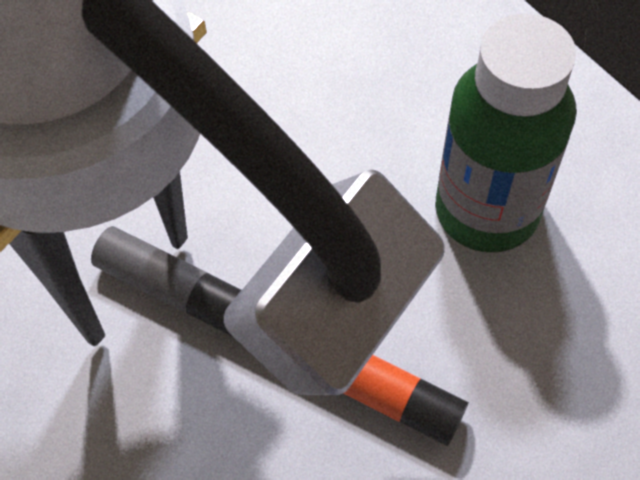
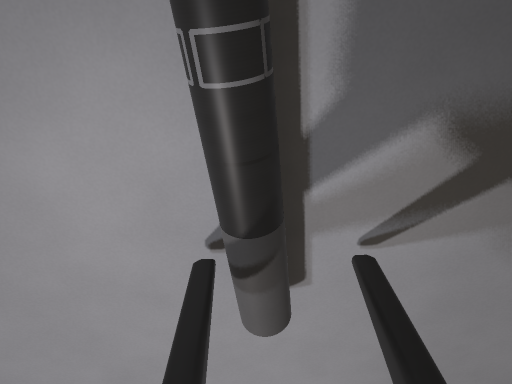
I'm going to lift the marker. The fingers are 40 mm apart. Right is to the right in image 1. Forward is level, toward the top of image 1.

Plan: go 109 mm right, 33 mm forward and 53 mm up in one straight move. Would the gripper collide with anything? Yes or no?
Yes
